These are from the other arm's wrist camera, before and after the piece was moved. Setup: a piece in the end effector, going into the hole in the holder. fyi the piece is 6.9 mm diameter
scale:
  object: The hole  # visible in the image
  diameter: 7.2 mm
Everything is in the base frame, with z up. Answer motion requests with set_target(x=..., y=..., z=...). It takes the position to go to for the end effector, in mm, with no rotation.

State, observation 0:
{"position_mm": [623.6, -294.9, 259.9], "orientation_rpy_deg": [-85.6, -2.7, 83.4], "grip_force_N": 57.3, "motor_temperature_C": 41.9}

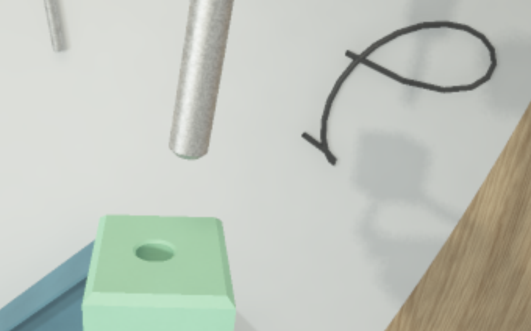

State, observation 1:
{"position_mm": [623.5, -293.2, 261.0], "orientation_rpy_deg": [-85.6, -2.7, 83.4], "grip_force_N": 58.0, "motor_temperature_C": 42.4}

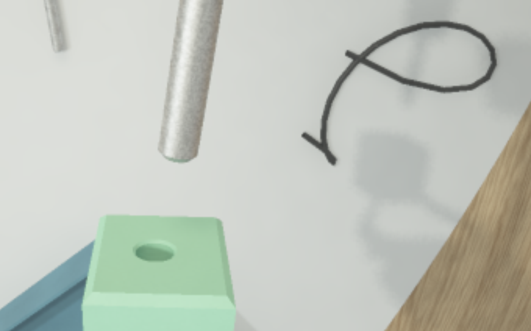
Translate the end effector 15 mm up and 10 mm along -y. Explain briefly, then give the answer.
Now at [623.5, -293.2, 261.0]
Move by [0.0, -10.0, 15.0]
x: 623.5 + 0.0 = 623.5
y: -293.2 - 10.0 = -303.2
z: 261.0 + 15.0 = 276.0
So: set_target(x=623.5, y=-303.2, z=276.0)
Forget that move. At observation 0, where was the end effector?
[623.6, -294.9, 259.9]
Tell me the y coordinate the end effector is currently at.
-293.2
